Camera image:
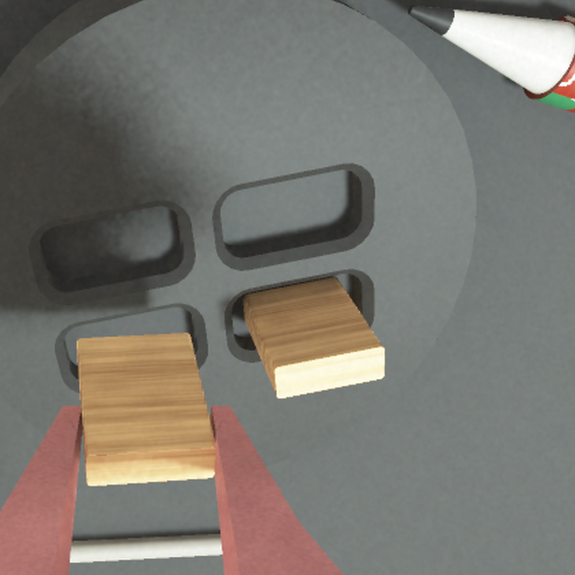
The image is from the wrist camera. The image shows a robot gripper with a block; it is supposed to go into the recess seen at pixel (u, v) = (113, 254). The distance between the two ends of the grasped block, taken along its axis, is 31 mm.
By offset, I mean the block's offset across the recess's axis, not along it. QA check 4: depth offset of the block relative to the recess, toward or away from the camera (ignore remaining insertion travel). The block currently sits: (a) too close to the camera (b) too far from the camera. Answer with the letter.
b
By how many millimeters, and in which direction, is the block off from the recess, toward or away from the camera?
12.0 mm away from the camera
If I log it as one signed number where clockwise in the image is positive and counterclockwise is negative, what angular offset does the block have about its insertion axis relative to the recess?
9°
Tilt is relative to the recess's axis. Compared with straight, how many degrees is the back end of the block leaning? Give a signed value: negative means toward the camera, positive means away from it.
+8°
